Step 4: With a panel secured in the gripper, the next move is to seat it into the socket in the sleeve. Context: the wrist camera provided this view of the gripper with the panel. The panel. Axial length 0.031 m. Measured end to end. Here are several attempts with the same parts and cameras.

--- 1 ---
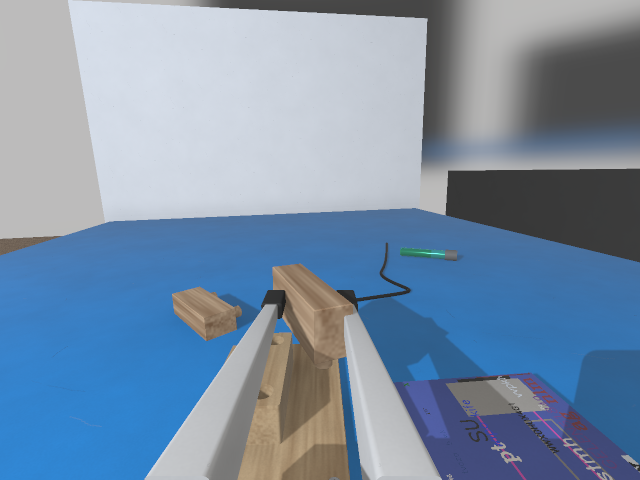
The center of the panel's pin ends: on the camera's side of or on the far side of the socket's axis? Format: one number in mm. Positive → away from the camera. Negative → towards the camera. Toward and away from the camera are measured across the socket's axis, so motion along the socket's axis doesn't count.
6
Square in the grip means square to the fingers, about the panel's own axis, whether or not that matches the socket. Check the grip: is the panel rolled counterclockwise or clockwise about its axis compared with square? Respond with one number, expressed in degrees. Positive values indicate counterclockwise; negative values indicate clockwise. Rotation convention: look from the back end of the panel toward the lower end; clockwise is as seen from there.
23
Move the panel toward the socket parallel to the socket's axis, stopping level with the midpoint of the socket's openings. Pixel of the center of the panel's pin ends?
(307, 351)

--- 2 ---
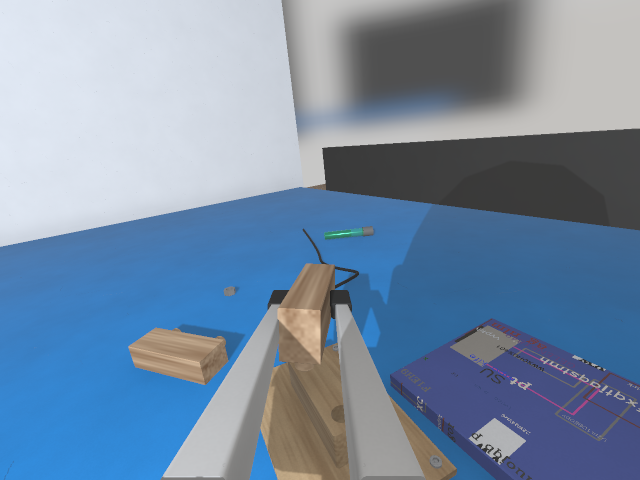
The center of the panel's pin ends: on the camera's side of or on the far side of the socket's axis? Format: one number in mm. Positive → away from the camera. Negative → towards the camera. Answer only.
9
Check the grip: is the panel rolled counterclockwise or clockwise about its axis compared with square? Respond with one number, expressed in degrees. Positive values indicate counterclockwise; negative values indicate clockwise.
-8
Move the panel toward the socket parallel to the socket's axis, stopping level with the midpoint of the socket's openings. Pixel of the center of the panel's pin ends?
(315, 372)

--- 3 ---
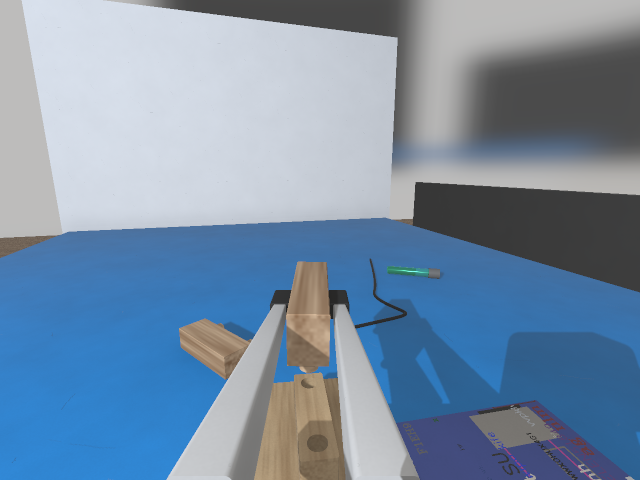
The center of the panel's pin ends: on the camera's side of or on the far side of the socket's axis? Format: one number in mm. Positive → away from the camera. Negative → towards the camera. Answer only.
8
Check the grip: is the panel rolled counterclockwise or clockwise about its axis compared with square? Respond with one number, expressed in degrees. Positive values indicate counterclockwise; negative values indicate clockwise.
0
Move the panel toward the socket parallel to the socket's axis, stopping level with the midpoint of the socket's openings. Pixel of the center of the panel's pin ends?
(310, 397)

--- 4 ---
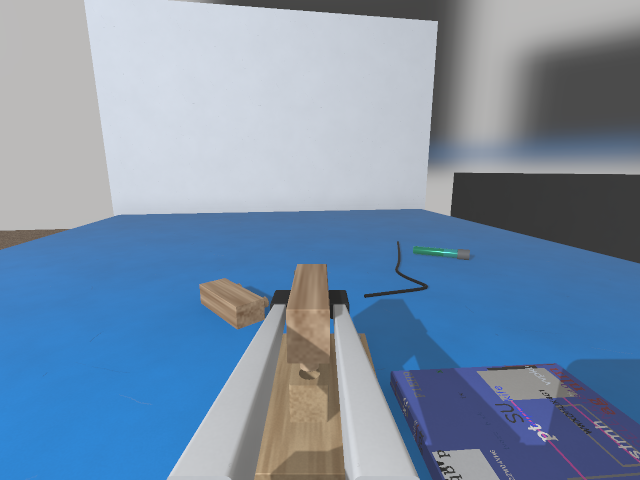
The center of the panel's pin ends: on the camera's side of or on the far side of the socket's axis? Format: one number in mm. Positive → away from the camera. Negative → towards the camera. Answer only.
0
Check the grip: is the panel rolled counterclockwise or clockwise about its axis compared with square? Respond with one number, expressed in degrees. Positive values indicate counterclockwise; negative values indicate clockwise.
0
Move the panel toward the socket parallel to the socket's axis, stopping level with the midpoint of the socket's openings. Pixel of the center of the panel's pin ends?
(310, 347)

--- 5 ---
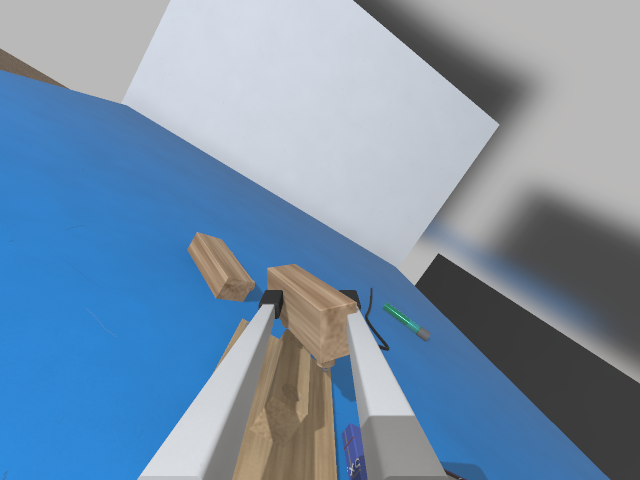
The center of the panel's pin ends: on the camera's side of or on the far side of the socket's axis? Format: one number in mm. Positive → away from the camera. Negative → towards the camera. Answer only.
6
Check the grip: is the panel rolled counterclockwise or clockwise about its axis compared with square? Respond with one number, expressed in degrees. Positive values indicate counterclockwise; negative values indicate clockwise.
28
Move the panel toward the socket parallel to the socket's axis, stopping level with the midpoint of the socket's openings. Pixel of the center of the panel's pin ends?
(295, 356)

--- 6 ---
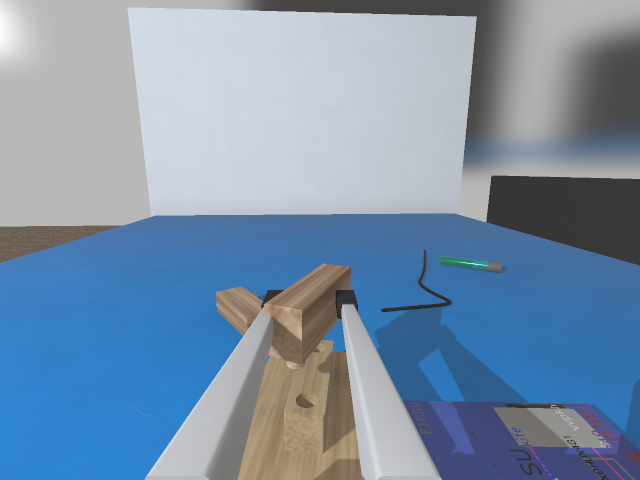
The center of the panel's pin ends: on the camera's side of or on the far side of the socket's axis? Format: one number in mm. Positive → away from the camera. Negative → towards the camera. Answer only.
7
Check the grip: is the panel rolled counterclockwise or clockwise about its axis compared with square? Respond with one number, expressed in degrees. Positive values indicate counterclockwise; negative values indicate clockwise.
-23
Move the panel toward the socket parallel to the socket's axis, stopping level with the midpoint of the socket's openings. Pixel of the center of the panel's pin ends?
(314, 361)

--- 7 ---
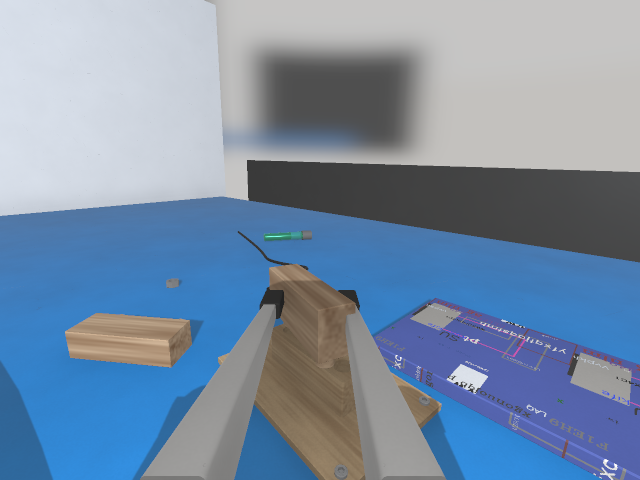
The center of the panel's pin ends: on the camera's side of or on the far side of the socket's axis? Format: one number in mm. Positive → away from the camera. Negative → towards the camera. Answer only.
-1
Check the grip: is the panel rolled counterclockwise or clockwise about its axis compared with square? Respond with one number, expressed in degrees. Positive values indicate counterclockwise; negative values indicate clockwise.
26
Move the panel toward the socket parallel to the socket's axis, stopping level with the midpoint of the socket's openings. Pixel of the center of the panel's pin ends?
(306, 347)

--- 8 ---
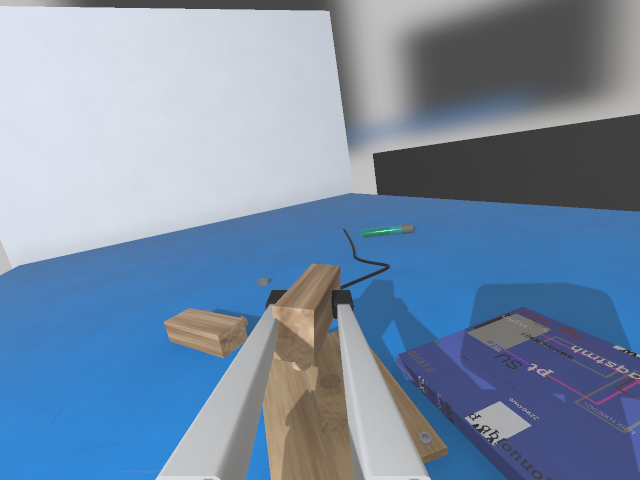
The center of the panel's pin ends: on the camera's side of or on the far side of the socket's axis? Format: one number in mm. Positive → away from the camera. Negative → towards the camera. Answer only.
3
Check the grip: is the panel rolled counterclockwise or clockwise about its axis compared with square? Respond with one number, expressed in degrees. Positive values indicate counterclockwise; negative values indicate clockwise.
-13
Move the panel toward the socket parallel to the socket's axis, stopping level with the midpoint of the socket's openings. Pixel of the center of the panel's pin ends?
(314, 352)
